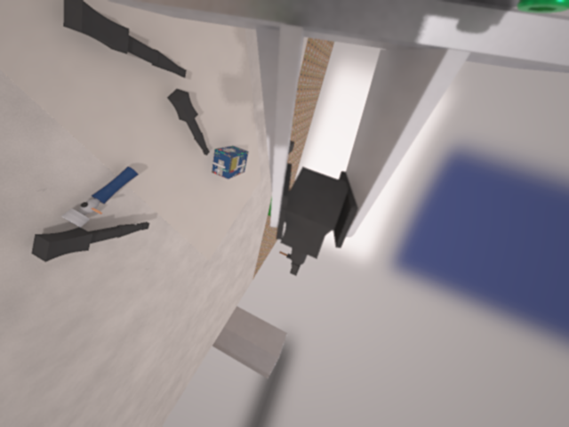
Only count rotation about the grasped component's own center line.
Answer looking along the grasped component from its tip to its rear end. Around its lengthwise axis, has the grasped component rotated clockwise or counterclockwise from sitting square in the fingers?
counterclockwise
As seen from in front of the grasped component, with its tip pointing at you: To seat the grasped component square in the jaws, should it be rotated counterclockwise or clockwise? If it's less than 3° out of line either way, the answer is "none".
clockwise
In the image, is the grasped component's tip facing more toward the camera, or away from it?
away
